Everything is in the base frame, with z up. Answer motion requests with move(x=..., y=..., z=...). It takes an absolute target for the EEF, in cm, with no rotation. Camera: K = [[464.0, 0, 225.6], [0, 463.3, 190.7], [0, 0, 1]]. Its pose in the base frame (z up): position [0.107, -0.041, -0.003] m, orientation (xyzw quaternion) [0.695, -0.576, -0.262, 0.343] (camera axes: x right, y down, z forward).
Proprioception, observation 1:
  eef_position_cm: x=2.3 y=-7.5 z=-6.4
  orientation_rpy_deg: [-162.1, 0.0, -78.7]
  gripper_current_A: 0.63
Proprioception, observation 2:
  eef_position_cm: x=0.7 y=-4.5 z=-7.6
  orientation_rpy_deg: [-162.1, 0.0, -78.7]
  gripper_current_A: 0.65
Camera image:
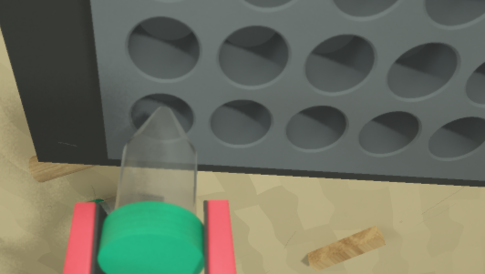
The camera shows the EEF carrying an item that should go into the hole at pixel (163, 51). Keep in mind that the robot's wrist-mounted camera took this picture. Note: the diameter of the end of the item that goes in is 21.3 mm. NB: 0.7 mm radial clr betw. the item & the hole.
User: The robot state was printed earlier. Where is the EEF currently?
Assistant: x=0.7 y=-4.5 z=-7.6

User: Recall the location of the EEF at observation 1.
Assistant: x=2.3 y=-7.5 z=-6.4
